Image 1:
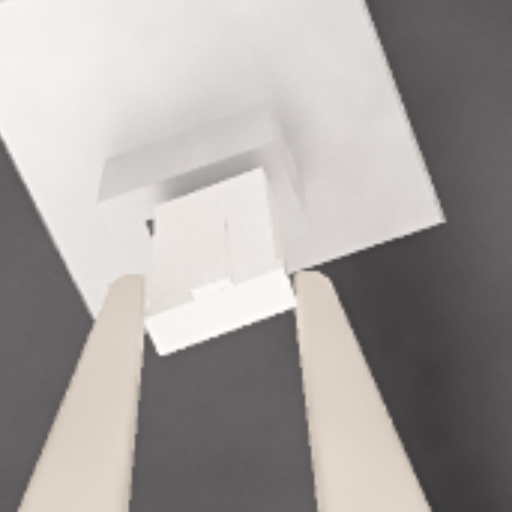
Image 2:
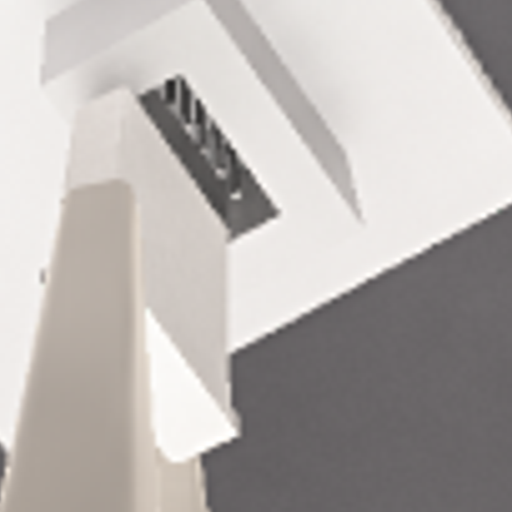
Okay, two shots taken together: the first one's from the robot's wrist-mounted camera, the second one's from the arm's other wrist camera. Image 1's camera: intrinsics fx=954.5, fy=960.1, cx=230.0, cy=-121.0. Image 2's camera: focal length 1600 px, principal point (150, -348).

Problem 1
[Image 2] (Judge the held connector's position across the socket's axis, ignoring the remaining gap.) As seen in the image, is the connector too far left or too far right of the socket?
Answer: Too far left
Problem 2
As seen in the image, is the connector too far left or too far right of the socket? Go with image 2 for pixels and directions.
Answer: Too far left
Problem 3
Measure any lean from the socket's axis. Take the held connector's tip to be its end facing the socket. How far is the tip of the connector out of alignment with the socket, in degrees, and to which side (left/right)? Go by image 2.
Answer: 3 degrees, right
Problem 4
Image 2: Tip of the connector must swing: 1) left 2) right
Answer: 1
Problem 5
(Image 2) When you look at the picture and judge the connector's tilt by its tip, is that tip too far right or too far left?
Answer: The tip is too far right.
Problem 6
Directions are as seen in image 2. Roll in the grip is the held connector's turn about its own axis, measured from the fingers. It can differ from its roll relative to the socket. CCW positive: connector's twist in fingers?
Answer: +20°
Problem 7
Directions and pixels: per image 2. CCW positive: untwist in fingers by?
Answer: -20°
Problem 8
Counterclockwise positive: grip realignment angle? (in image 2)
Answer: -20°
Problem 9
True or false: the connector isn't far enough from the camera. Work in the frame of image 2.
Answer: True
